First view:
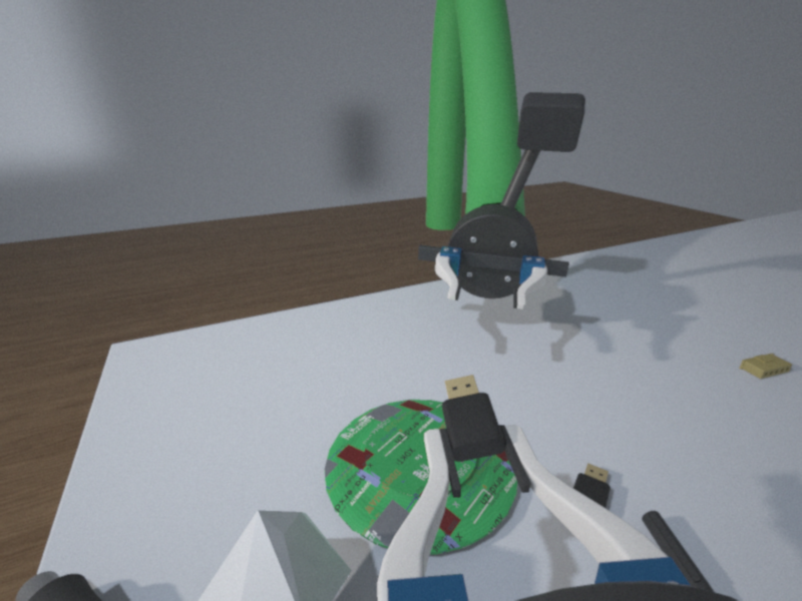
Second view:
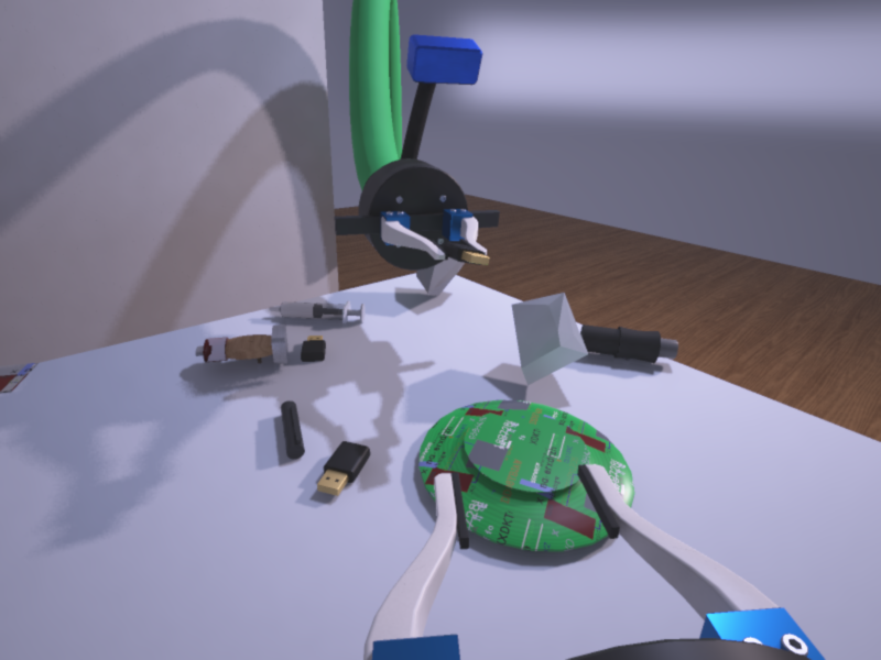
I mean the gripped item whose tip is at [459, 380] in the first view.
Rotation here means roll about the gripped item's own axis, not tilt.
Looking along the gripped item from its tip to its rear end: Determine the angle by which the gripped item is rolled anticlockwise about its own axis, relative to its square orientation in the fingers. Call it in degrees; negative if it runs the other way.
-12

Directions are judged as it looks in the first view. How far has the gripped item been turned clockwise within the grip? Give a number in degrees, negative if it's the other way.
-12

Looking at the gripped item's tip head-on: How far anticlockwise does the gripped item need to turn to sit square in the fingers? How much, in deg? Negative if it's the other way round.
12
